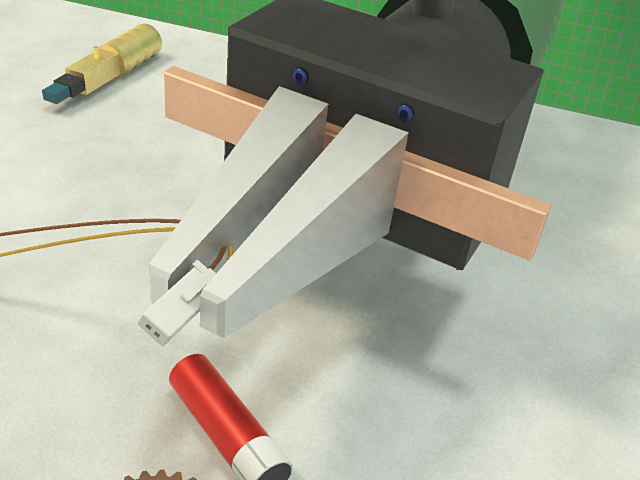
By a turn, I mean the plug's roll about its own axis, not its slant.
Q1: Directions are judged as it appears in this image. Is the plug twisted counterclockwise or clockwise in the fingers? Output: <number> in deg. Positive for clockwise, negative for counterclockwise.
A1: 25
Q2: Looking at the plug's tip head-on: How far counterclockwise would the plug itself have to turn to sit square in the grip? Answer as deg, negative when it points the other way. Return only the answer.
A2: 25
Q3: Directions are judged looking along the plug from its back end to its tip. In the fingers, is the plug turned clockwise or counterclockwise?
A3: counterclockwise
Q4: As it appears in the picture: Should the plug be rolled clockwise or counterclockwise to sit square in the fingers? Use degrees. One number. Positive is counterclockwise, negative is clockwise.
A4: 25
